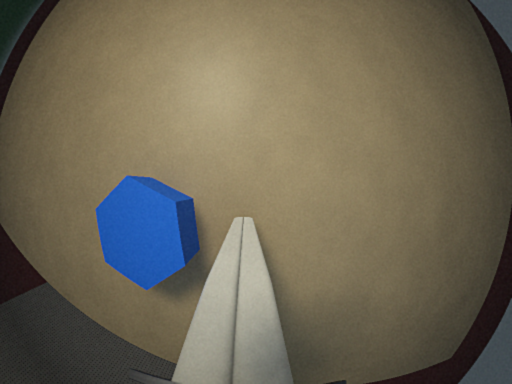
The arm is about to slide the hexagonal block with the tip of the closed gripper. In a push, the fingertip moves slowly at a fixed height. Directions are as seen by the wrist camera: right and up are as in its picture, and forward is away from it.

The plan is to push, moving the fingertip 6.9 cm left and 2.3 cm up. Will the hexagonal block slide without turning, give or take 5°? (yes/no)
no
